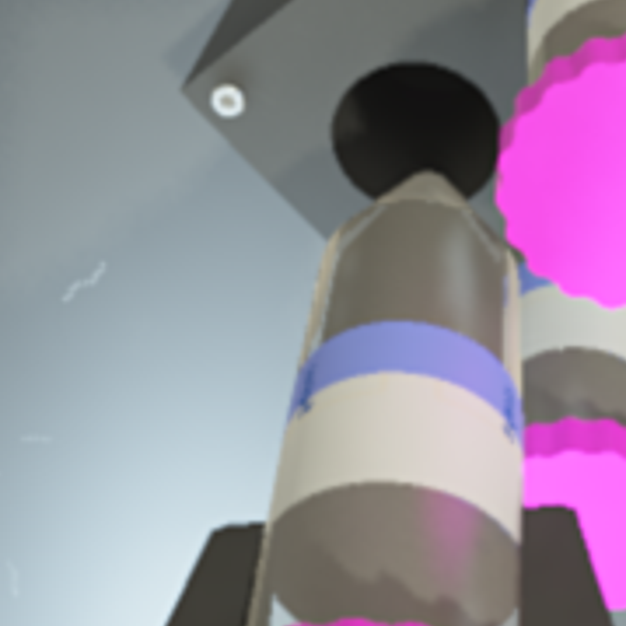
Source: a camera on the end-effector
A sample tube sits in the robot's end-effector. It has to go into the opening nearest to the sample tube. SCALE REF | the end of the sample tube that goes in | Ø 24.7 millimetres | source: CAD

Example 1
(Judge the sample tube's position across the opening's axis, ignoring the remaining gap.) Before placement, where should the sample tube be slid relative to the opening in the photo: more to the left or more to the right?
It should be slid more to the left.
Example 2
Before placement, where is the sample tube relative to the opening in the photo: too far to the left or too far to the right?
It's too far to the right.
